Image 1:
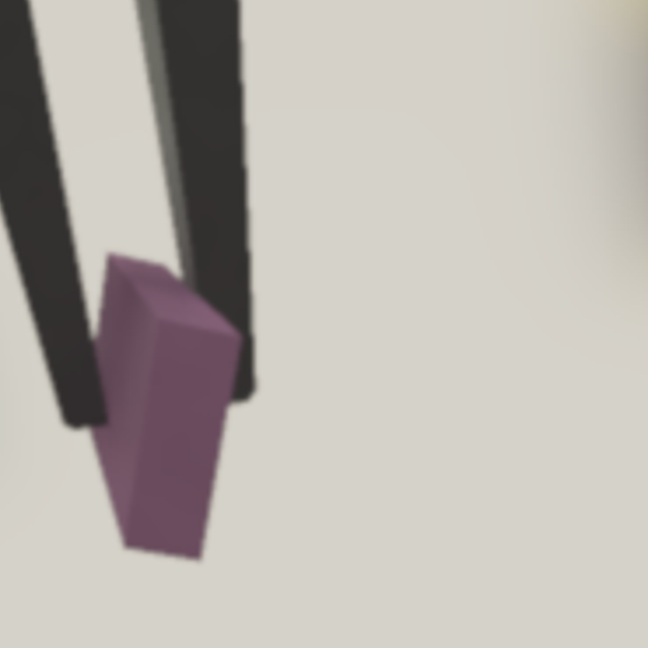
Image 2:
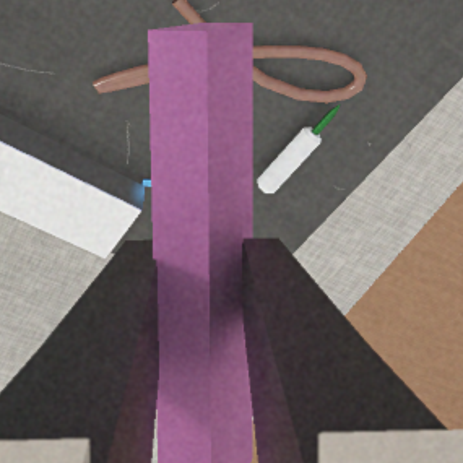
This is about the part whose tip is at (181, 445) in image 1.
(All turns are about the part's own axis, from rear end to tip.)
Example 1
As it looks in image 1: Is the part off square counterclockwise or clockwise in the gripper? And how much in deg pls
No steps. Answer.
Clockwise, 20 degrees

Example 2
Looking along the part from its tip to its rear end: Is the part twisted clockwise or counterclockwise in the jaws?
Clockwise

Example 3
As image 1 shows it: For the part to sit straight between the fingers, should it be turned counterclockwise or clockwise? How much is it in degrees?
Counterclockwise, 20 degrees

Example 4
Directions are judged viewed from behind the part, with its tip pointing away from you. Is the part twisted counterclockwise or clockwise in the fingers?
Counterclockwise
